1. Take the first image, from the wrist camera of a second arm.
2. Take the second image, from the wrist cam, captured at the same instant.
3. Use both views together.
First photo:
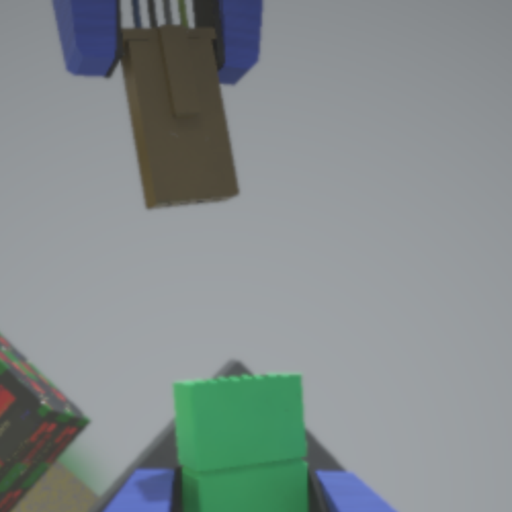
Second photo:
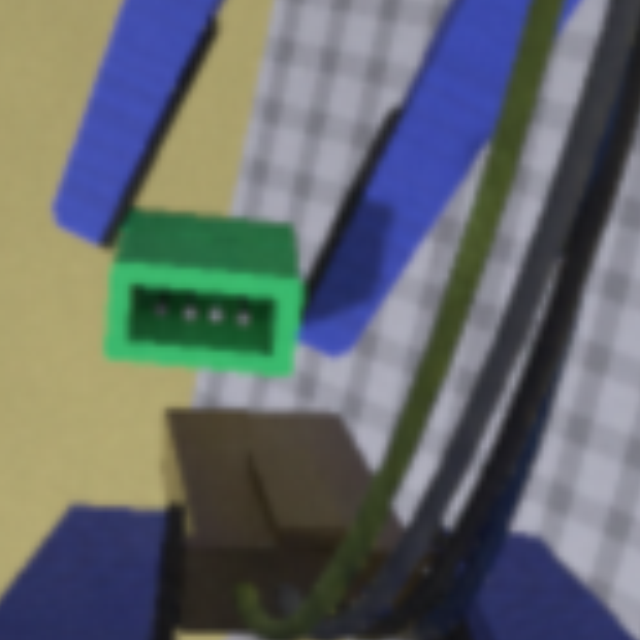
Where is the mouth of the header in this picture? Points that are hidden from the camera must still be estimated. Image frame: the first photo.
(236, 378)

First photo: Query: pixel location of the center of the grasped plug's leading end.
(193, 202)

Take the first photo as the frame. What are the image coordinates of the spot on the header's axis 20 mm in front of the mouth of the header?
(226, 243)

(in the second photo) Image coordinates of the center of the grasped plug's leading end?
(249, 440)

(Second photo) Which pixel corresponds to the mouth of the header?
(202, 320)

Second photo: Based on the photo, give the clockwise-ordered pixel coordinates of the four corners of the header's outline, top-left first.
(130, 283), (280, 298), (273, 356), (125, 341)

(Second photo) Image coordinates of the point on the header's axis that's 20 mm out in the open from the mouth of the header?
(195, 392)

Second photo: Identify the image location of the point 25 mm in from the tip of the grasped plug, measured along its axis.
(299, 573)

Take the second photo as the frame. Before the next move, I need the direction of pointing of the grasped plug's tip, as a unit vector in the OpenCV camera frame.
[-0.09, -0.37, 0.92]

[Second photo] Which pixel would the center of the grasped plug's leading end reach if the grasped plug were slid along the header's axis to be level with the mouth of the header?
(248, 335)

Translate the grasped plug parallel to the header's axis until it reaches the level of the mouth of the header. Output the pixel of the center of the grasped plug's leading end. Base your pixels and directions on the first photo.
(206, 380)

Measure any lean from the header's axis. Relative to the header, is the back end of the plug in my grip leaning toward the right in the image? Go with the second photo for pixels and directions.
Yes

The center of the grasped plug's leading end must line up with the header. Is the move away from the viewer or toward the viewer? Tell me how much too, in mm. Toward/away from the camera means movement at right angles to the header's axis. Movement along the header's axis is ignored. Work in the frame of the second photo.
Toward, 1.3 mm

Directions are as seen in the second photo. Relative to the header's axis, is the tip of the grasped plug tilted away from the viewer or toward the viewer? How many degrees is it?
Away, 2.6°

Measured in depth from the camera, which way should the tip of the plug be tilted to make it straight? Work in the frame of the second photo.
Toward the camera

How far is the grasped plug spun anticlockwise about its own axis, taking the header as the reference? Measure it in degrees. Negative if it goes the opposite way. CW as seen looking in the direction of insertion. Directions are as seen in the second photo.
2.1

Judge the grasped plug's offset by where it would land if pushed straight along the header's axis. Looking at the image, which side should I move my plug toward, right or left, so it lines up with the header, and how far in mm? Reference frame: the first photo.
Right, 4.3 mm
